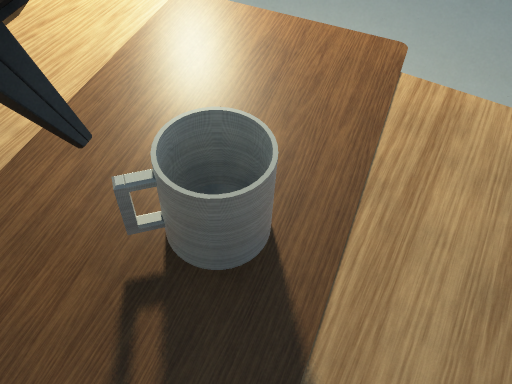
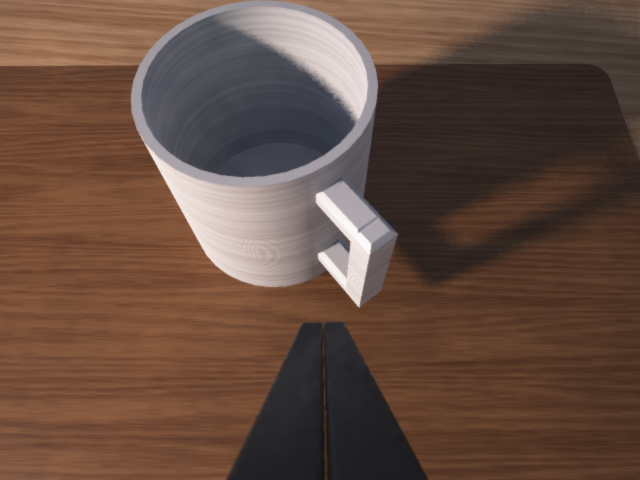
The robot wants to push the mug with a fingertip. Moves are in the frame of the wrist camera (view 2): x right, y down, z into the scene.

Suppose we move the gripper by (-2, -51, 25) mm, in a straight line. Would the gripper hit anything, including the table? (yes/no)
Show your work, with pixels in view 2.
Path of the gripper's tip: (323, 330) to (316, 161)
Height above the table: 81 mm to 81 mm
After 46 mm, a finger hits the mug at (299, 181).
Answer: yes

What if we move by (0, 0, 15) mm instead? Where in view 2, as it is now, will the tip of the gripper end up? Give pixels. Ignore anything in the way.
(322, 321)

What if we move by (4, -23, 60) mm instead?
(333, 243)
